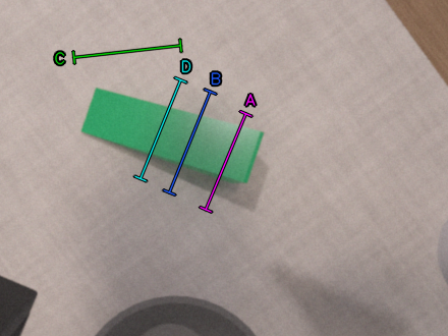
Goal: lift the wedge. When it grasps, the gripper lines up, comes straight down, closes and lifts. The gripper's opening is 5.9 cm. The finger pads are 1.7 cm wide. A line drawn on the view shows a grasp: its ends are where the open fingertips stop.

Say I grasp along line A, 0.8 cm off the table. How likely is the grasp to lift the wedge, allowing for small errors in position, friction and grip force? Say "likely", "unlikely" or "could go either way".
likely
